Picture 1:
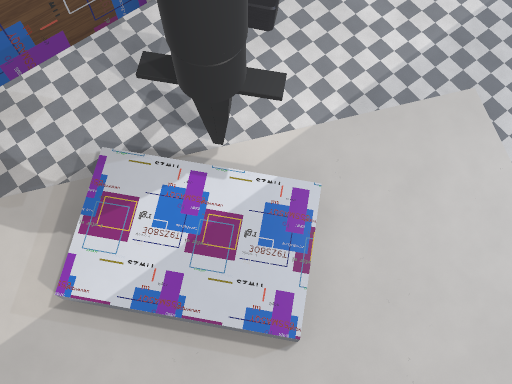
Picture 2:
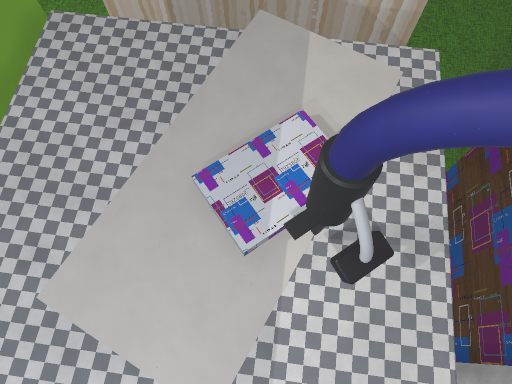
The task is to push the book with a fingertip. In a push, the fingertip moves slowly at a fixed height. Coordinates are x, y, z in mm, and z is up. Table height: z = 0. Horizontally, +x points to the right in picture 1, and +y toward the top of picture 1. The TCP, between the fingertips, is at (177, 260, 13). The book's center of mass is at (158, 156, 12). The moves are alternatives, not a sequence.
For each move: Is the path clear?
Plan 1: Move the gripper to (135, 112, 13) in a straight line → No.
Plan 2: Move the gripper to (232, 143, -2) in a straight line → No.
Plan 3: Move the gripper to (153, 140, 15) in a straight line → No.
